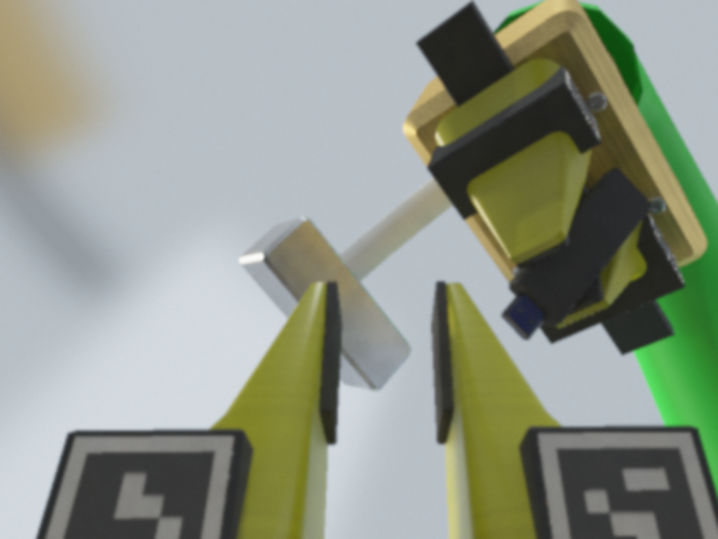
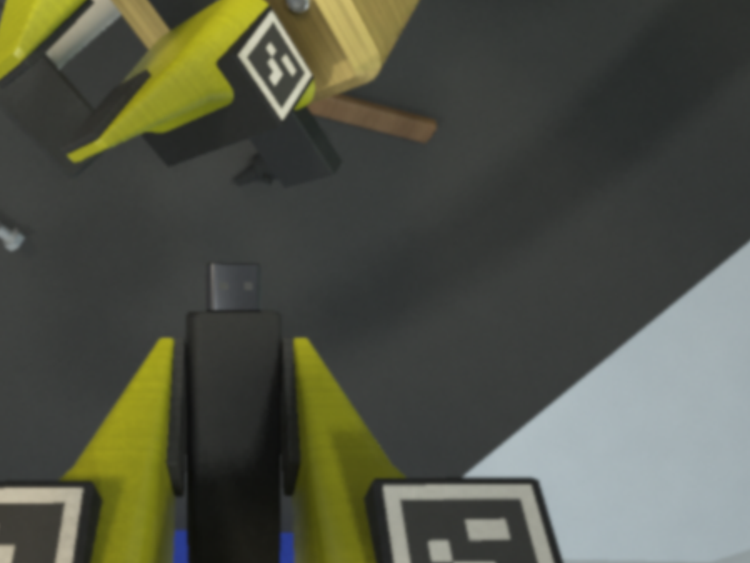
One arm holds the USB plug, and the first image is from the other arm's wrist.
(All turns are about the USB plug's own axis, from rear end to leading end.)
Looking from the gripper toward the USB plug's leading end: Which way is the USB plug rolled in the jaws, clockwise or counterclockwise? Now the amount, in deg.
clockwise, 17°

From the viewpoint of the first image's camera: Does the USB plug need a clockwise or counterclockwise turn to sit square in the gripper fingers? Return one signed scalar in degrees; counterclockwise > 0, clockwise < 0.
-17

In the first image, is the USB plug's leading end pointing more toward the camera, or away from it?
toward
